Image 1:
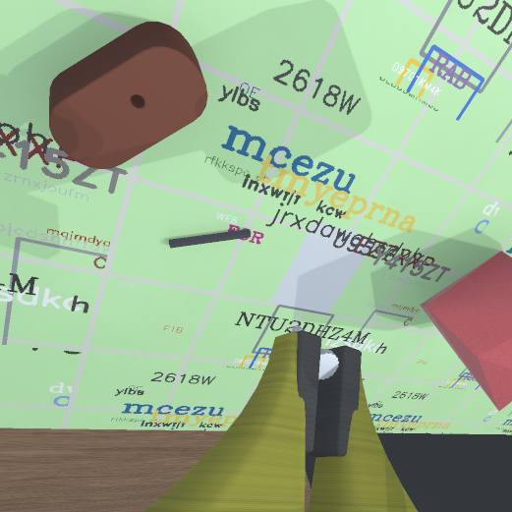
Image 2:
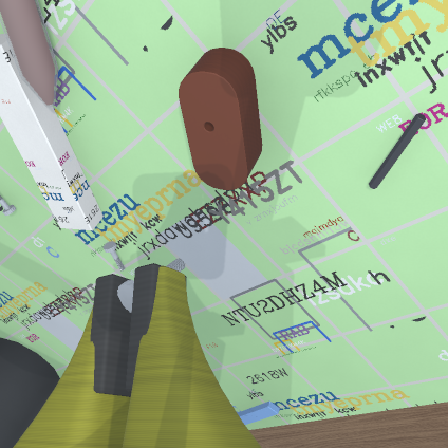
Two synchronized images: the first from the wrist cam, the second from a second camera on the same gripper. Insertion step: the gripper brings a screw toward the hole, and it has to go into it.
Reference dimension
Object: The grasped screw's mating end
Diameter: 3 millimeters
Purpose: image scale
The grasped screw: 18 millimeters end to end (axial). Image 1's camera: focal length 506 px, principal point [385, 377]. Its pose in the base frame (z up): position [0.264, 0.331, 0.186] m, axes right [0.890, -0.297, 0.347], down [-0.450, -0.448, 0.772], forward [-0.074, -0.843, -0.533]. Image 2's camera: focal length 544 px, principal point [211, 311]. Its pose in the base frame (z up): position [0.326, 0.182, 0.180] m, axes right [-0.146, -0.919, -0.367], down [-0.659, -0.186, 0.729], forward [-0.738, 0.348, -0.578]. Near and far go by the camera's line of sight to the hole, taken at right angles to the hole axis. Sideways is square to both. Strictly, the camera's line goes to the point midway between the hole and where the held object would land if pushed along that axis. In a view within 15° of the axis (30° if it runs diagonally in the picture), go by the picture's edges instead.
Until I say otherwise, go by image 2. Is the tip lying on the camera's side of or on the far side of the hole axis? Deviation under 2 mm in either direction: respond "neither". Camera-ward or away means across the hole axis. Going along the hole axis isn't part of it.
camera's side

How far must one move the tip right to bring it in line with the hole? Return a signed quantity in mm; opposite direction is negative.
-14.2

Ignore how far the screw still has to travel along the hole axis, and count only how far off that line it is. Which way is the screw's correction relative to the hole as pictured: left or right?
Left

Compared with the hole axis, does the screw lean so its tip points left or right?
right

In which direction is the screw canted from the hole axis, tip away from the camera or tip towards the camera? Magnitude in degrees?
5° away

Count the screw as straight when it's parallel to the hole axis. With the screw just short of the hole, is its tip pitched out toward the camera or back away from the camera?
Back away from the camera

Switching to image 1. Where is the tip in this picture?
[296, 330]

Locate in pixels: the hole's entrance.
[137, 101]

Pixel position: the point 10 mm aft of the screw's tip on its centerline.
[311, 350]

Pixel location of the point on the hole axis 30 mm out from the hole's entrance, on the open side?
[147, 156]

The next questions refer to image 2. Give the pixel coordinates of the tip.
[180, 263]

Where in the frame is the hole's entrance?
[208, 127]

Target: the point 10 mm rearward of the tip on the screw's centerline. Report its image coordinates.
[153, 282]

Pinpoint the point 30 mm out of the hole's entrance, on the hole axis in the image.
[175, 175]

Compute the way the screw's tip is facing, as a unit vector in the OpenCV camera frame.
[0.58, -0.49, 0.66]

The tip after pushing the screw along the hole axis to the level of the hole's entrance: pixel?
[282, 90]

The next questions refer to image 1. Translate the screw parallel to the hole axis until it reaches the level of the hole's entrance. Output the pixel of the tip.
[235, 155]

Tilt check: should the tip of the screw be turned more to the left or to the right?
right

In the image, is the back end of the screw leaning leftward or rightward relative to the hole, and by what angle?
Rightward, 9°
